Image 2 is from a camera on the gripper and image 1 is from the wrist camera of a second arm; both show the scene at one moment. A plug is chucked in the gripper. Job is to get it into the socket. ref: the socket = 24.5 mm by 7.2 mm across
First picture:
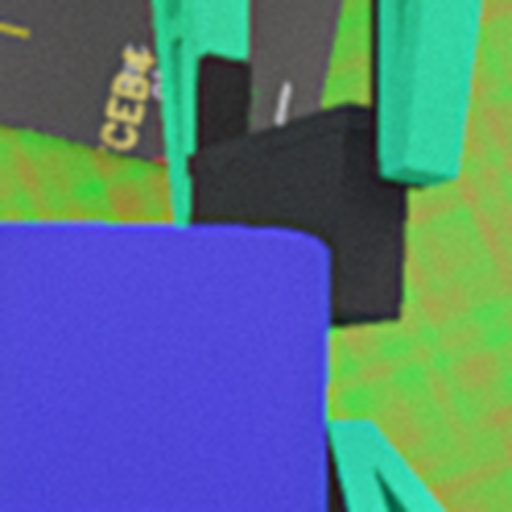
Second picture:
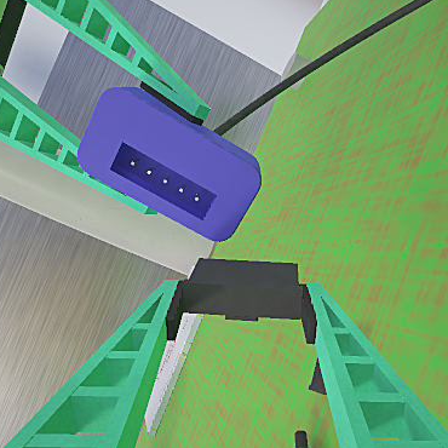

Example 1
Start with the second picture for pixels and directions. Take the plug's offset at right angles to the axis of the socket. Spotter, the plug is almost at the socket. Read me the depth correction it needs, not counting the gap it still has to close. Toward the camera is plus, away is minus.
+14.8 mm

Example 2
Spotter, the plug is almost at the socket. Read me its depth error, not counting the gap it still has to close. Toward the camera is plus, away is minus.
-14.8 mm

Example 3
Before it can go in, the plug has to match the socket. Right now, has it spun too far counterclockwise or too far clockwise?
counterclockwise

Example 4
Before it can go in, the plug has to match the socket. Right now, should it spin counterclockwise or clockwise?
clockwise

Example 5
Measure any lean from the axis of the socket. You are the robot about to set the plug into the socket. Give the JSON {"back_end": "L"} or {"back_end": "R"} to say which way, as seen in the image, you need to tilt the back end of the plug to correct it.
{"back_end": "R"}

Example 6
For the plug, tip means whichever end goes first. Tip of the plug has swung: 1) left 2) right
2

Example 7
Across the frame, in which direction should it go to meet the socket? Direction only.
left
